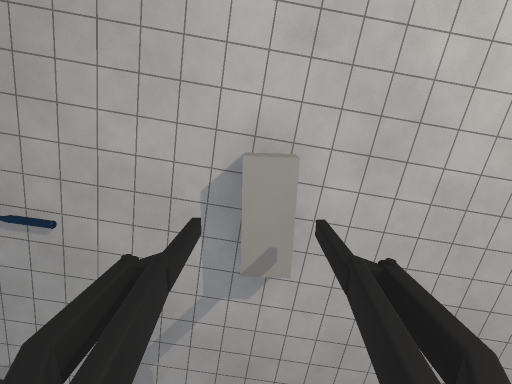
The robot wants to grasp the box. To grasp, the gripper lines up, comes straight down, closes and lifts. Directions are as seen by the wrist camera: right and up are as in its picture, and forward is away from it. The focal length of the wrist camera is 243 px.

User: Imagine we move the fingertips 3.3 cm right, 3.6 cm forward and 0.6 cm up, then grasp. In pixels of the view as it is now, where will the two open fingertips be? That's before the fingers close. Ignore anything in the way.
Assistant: (250, 213) and (344, 214)

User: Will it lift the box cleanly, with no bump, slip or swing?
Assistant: No.
